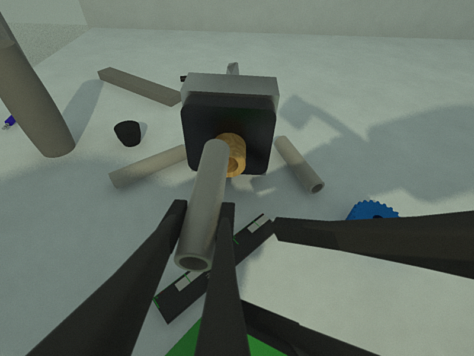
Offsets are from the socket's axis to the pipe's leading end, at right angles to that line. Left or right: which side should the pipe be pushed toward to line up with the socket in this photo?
right

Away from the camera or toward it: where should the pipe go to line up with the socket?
Away from it

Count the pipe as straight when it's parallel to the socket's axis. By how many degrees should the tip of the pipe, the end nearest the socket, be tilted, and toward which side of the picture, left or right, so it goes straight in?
2° to the left
